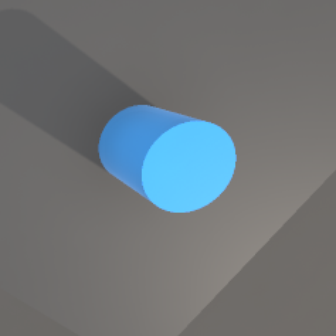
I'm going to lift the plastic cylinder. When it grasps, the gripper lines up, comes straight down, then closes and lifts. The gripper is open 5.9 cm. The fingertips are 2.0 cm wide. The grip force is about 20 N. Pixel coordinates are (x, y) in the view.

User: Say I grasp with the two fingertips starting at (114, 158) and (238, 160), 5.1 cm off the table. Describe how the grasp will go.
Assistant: It's held firmly, and lifts cleanly.
